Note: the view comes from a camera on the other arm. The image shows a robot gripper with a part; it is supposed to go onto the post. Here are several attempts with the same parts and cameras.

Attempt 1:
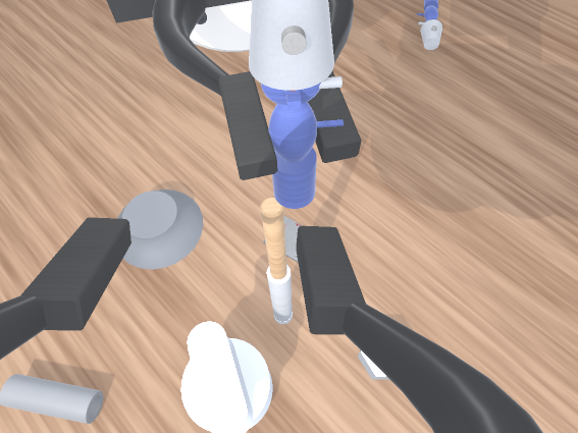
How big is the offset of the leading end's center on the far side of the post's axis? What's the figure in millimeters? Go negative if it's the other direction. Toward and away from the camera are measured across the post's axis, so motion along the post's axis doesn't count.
-2

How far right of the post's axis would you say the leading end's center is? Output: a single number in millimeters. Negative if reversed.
7

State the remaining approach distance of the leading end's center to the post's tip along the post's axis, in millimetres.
11 mm

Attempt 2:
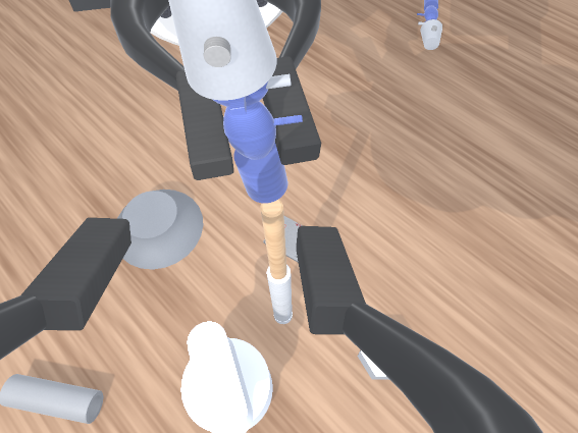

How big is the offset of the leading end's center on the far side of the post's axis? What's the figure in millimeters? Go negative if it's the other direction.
-2

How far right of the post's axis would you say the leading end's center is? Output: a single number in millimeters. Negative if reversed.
-1

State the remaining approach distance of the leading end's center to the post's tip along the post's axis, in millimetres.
15 mm

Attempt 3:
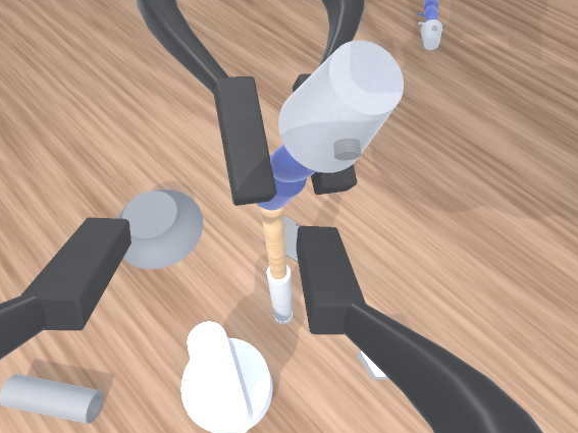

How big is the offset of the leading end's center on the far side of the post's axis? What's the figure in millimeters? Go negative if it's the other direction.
-2

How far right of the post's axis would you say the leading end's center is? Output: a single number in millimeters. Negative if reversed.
0

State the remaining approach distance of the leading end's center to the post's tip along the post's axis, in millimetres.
13 mm

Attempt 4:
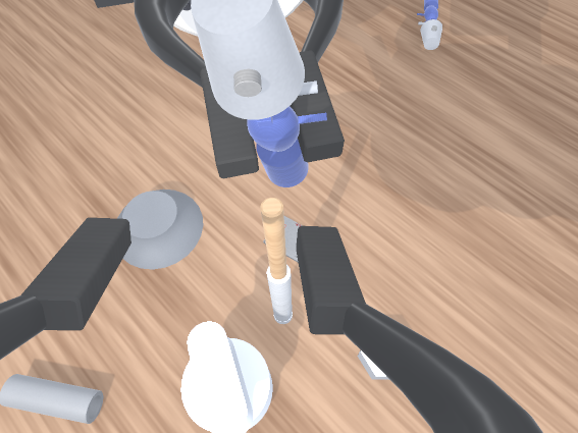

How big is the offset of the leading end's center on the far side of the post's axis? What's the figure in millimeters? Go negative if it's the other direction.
3

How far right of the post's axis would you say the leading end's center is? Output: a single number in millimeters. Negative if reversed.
6

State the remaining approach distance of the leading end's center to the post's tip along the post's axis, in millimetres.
17 mm

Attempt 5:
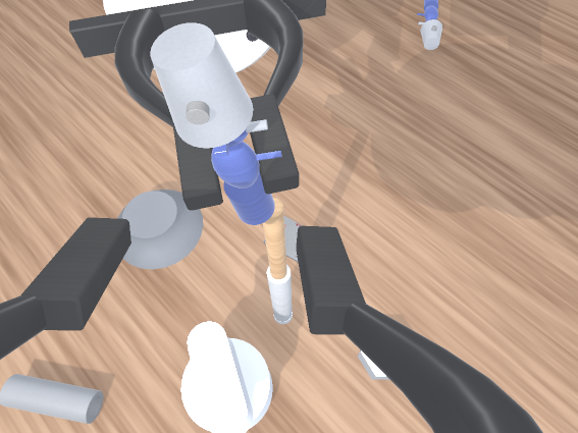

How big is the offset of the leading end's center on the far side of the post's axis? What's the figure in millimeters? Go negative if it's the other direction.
-1

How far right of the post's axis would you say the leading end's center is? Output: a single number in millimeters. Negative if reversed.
-5

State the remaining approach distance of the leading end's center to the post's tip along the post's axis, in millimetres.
2 mm
